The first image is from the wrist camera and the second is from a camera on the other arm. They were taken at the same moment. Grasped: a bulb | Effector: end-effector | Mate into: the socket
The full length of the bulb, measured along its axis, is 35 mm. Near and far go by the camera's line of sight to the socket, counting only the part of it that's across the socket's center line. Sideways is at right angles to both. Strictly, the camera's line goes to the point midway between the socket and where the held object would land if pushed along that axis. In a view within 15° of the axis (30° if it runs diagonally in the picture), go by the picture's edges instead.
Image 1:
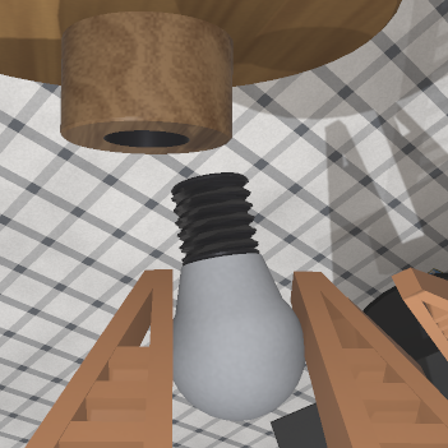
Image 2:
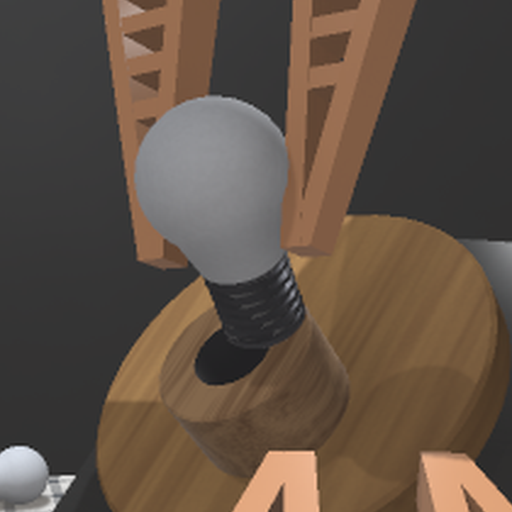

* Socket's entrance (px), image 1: (146, 139)
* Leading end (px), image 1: (208, 183)
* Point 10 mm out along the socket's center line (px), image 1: (145, 206)
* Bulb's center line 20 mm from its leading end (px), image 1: (230, 316)
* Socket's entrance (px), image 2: (232, 351)
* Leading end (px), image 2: (265, 322)
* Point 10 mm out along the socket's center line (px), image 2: (200, 306)
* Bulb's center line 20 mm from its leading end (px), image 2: (225, 206)
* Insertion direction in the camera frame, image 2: [0.42, 0.60, 0.68]
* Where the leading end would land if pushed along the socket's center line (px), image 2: (285, 351)
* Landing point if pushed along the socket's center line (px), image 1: (209, 140)
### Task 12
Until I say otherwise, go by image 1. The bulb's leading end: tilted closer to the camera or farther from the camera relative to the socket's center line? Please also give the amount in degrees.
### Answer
7 degrees farther
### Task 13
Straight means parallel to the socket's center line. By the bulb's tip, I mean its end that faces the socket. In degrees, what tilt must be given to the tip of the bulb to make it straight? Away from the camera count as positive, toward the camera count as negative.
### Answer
-7°
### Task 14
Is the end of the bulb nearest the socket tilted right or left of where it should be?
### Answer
left
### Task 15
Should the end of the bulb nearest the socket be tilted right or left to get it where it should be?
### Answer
right
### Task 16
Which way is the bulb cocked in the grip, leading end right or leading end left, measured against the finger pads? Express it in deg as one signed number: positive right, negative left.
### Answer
-9
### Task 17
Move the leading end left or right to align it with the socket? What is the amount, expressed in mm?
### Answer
9.3 mm left
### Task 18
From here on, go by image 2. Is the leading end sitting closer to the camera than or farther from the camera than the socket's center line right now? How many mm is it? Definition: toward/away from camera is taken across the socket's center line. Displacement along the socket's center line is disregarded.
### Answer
6.9 mm closer
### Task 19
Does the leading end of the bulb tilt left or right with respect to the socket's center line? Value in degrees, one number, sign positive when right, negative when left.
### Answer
-11
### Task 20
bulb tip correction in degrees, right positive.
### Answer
11
